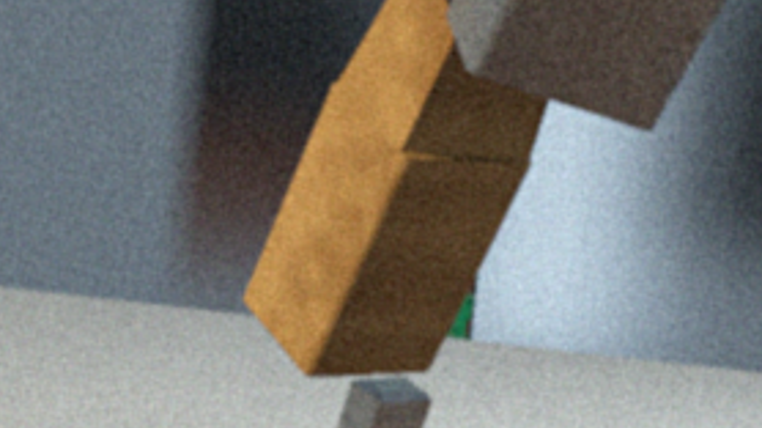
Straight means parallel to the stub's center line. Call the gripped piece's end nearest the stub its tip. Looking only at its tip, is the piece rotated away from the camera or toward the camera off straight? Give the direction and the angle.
Away from the camera, 9°
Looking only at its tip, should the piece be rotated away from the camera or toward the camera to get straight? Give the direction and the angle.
Toward the camera, 9°
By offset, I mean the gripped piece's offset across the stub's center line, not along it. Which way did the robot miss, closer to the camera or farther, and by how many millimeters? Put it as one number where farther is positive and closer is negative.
-4.0 mm
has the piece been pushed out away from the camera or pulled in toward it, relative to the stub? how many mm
pulled in toward the camera, 4.0 mm
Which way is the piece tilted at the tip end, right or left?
Left
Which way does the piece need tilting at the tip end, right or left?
Right
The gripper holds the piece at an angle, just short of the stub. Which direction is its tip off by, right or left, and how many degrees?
Left, 6 degrees
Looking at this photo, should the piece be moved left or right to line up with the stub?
It should be moved right.
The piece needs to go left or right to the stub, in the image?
Right
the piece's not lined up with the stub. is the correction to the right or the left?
to the right
